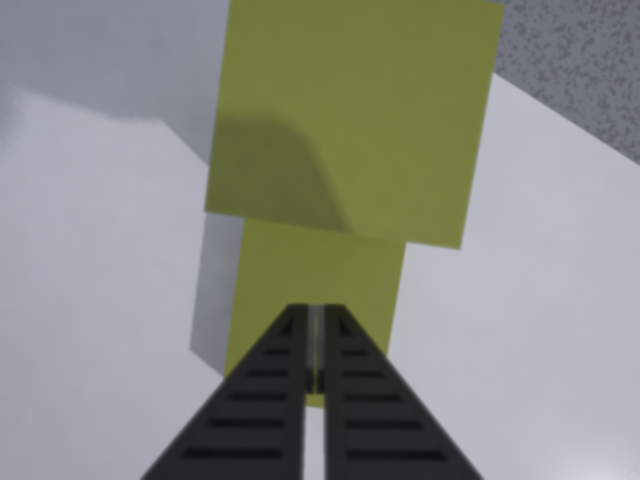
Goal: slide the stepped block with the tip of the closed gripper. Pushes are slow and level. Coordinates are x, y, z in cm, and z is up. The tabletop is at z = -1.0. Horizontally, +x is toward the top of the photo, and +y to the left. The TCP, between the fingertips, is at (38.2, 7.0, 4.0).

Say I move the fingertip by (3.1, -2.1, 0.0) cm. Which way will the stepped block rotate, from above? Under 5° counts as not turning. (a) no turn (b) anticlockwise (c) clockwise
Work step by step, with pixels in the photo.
The push goes from (316, 317) to (400, 195).
In the photo, it goes mostly up.
The center of mass is at (335, 173). Projected to the push's height, it's at (340, 167).
The push's line passes right of the center of mass.
Pushing up, right of the center of mass, turns it counterclockwise.
Answer: b
